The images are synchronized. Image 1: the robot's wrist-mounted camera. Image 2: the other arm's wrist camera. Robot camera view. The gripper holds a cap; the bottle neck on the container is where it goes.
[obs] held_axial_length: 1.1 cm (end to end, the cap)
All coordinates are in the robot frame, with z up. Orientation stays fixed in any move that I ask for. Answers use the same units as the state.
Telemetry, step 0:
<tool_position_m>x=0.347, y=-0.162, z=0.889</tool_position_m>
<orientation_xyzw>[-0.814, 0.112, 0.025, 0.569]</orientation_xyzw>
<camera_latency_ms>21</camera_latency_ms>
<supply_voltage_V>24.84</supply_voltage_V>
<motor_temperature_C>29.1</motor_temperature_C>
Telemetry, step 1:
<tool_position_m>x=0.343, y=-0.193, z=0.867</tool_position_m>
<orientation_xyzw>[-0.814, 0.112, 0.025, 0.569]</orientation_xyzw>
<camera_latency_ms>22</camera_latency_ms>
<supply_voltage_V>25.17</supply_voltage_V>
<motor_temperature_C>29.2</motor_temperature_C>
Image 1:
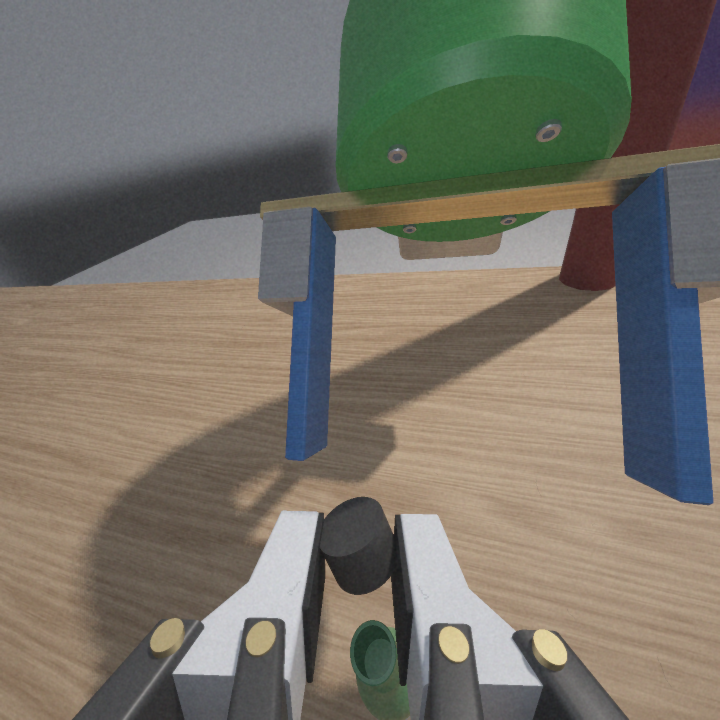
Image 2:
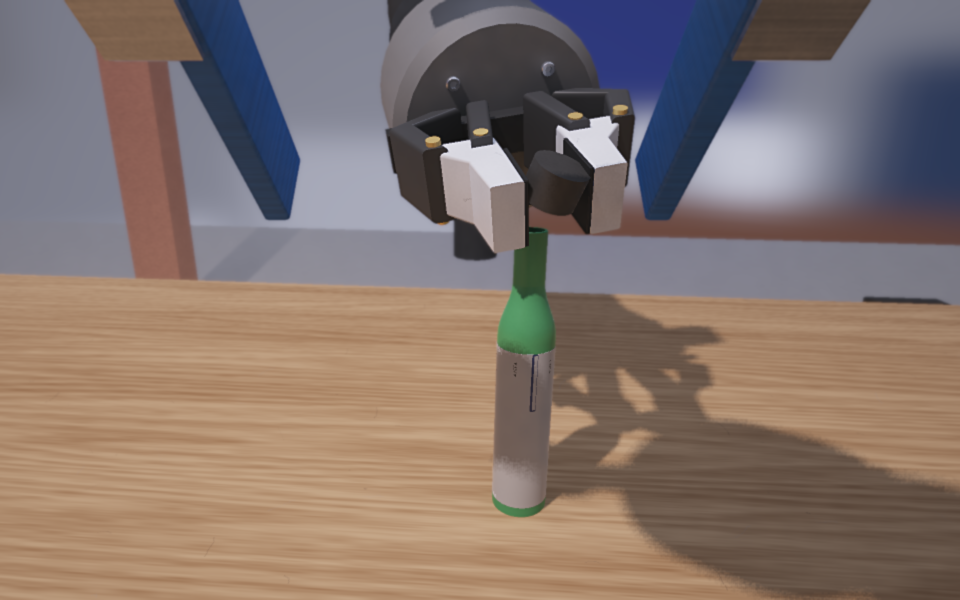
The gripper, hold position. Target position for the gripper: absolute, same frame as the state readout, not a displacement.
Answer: x=0.343, y=-0.193, z=0.867
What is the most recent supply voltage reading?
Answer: 25.17 V
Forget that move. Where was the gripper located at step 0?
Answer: x=0.347, y=-0.162, z=0.889
